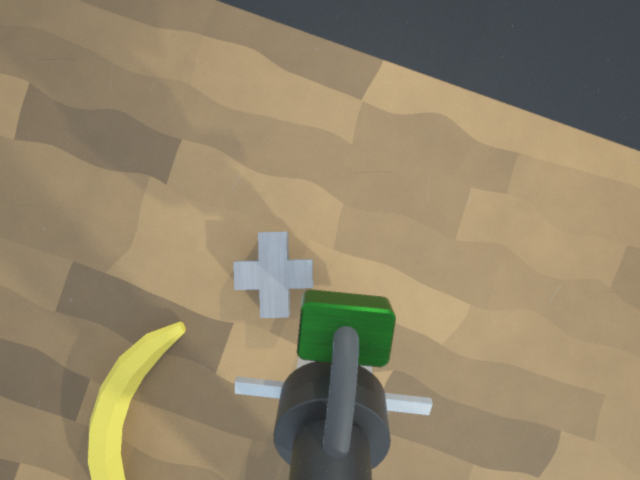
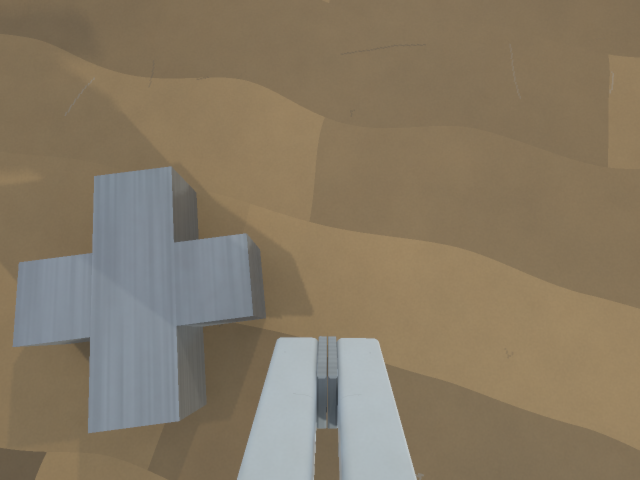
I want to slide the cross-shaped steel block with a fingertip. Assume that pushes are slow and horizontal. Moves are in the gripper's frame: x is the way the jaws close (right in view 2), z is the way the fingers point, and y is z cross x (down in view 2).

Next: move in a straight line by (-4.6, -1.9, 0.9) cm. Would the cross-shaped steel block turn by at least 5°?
Yes
